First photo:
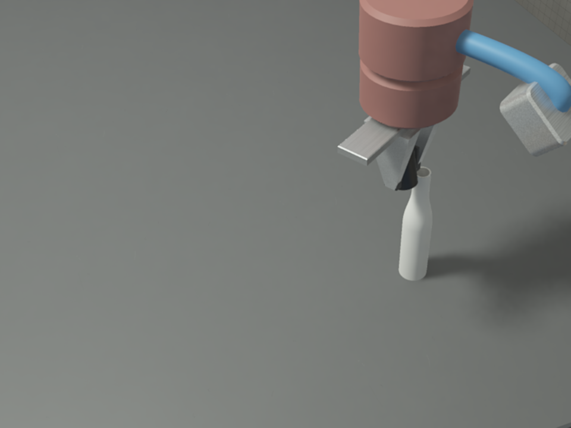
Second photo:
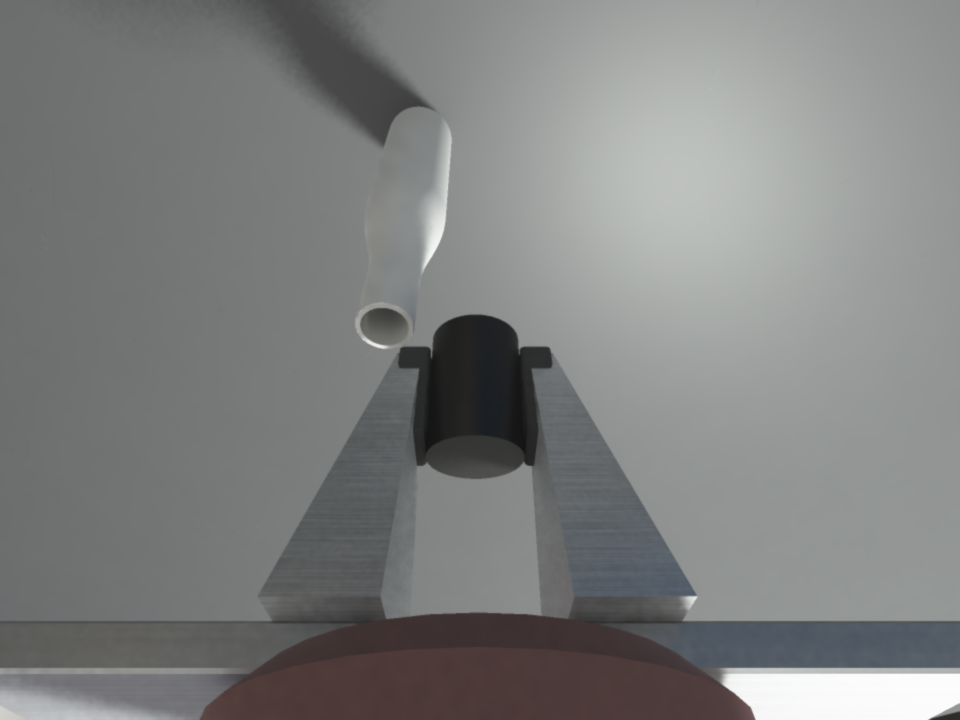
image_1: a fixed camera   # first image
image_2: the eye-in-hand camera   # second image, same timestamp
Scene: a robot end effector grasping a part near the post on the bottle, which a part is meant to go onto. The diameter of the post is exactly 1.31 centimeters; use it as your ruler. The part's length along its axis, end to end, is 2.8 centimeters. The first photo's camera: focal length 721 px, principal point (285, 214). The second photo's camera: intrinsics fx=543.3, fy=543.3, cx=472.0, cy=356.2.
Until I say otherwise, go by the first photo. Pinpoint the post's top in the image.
(422, 172)
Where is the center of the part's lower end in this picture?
(405, 183)
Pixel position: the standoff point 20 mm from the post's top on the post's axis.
(424, 151)
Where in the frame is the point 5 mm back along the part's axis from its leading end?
(404, 177)
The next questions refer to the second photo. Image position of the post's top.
(384, 327)
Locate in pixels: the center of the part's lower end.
(475, 341)
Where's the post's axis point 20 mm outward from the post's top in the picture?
(372, 392)
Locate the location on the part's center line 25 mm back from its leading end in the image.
(475, 442)
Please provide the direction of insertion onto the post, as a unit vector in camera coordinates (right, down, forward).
[0.00, -0.67, 0.74]
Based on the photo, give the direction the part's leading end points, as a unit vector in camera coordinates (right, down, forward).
[0.01, -0.81, 0.59]
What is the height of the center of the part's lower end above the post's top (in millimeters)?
2.0 mm
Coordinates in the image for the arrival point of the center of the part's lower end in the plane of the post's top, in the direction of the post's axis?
(475, 335)
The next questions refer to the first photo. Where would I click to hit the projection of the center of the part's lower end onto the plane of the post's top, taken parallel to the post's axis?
(404, 185)
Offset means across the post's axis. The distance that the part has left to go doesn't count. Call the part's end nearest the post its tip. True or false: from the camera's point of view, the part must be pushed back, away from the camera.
True
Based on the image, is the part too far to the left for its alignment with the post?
Yes
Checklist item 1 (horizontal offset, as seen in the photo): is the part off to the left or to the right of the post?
Left
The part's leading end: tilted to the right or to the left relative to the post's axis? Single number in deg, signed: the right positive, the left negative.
10
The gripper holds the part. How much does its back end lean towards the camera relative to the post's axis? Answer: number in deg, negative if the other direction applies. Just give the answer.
-6
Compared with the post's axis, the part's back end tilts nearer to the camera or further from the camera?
further
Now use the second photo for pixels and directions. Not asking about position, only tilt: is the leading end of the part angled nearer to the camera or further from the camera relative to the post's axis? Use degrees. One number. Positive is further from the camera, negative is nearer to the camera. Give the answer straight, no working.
-12
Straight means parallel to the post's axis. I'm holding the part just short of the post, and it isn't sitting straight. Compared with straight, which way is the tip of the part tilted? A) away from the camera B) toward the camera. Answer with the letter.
B
